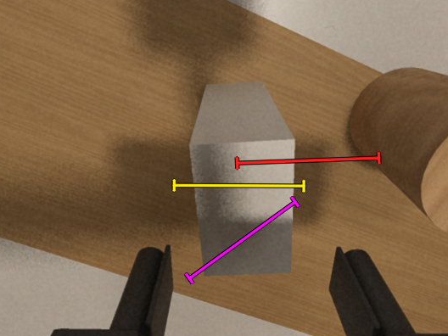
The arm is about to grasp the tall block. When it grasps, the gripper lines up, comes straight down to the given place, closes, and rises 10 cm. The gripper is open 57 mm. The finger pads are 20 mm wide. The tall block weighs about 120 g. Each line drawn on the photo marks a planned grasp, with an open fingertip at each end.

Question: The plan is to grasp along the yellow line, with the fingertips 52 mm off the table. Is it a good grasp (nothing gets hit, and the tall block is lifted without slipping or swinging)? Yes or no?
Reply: Yes
